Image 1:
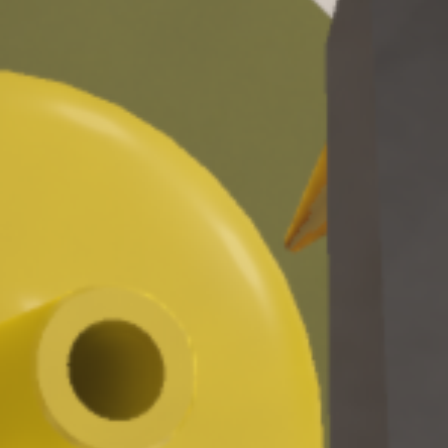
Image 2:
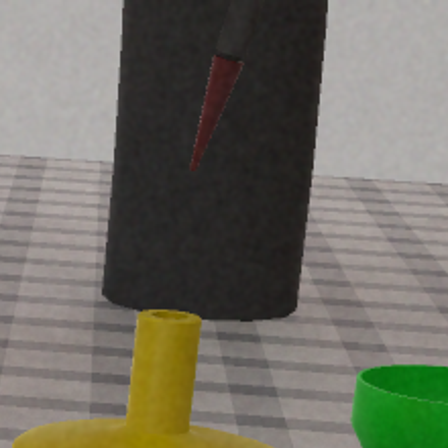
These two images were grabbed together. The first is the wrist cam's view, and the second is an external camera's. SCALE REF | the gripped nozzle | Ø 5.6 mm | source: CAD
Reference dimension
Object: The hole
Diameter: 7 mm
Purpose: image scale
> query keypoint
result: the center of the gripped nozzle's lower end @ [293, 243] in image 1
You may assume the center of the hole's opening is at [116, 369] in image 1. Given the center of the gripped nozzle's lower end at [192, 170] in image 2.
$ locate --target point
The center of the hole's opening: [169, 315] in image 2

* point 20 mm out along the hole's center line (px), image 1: [230, 330]
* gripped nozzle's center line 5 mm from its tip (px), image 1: [313, 220]
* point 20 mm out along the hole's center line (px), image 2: [181, 210]
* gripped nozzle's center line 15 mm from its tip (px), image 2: [218, 90]
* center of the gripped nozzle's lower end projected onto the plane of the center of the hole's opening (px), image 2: [175, 320]
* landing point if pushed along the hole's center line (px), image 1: [126, 309]

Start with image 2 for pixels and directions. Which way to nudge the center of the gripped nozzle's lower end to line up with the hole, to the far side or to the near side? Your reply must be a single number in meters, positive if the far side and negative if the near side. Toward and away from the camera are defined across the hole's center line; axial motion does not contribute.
0.0041

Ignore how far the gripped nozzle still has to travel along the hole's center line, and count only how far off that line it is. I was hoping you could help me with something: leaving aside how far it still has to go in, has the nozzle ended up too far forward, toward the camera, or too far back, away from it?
forward

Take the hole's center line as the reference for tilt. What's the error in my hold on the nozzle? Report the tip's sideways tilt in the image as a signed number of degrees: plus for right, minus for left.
-12°

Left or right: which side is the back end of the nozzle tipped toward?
Right
